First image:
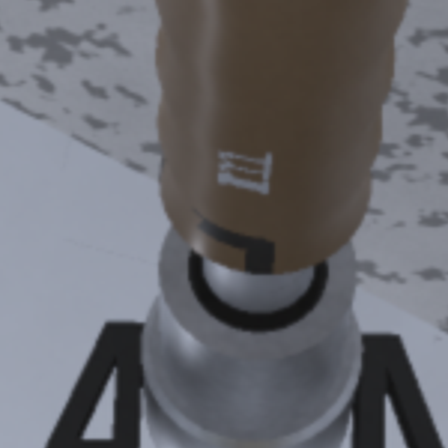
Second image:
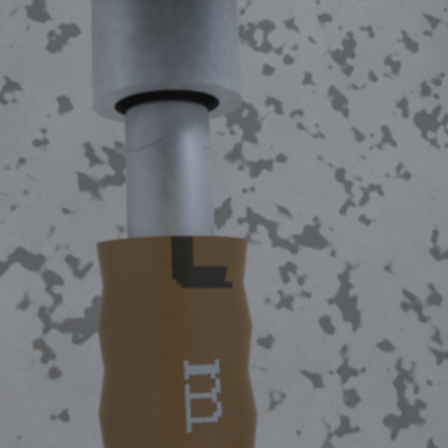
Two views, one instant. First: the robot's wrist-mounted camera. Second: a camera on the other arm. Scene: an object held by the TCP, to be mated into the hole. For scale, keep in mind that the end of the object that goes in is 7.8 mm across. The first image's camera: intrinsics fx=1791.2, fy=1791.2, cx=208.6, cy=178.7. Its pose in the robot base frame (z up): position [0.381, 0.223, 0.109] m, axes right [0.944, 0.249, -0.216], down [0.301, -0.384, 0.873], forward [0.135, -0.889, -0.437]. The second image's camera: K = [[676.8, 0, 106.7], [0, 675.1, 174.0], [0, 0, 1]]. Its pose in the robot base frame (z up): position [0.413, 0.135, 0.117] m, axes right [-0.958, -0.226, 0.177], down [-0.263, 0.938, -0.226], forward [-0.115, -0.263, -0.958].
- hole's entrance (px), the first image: (257, 268)
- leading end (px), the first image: (258, 263)
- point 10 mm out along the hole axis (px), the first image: (263, 200)
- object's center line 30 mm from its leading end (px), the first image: (278, 19)
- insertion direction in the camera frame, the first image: [-0.01, 0.48, 0.88]
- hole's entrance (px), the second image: (166, 105)
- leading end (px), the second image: (166, 112)
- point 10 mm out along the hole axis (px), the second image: (170, 213)
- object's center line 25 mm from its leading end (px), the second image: (176, 394)
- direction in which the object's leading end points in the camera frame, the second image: [-0.02, -0.98, 0.19]
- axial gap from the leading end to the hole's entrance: 0.6 mm
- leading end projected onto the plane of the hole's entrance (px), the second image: (166, 106)
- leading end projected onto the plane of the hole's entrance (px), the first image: (258, 267)
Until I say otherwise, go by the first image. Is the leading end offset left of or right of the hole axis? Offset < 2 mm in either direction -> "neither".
neither
